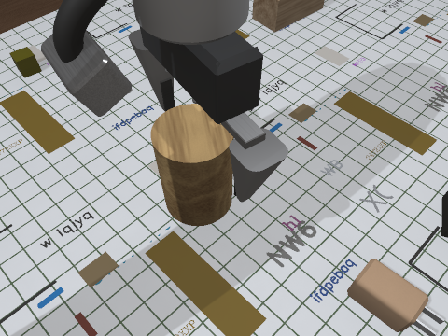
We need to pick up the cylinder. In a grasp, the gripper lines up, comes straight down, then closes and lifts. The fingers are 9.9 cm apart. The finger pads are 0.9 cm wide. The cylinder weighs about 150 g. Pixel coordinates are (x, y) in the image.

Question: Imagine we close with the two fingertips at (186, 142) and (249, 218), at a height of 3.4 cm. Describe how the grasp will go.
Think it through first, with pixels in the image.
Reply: Way in: clear.
The fingers overlap it by 5.0 cm from their tips.
Width at the pads: 5.7 cm
Once gripped, the pads press on it about 20° from head-on.
Weight: about 150 g
Center of mass: (196, 168), 1.2 cm horizontally from the middle of where it's gripped
The pads can hold that.
Answer: It's held firmly, and lifts cleanly.
